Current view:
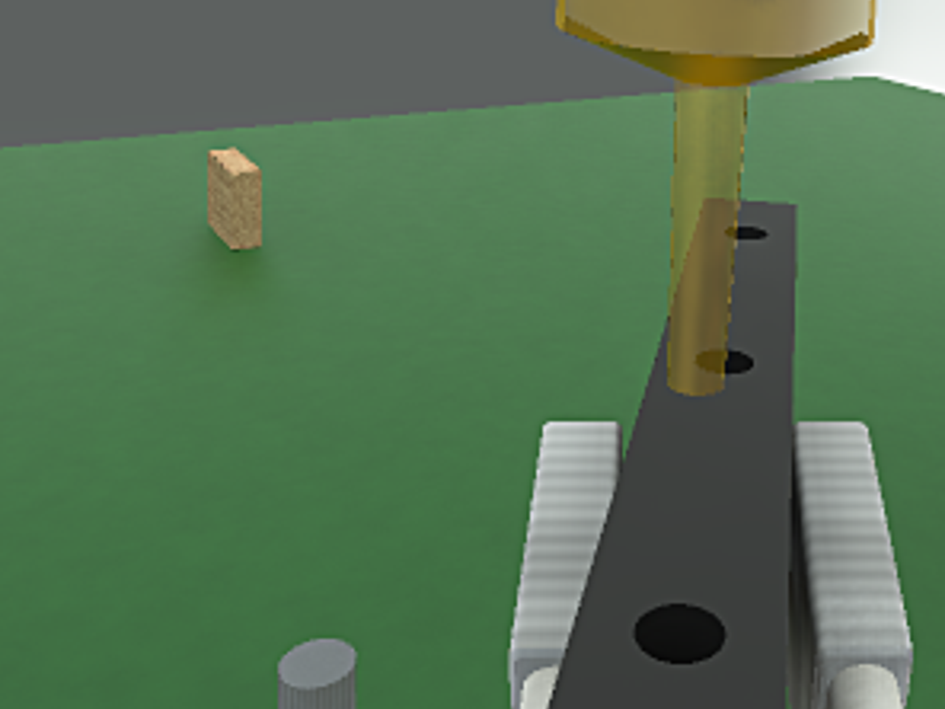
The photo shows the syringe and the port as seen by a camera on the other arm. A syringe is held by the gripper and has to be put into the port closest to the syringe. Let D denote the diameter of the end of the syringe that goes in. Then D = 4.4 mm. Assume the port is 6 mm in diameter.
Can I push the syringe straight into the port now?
Yes. It's lined up and straight, so push it straight in.
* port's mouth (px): (679, 632)
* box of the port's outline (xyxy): [633, 603, 725, 664]
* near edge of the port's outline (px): (678, 664)
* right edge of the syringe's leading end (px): (723, 384)
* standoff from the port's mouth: 17 mm
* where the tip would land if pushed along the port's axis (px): (681, 631)
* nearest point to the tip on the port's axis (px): (693, 384)
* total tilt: 0°
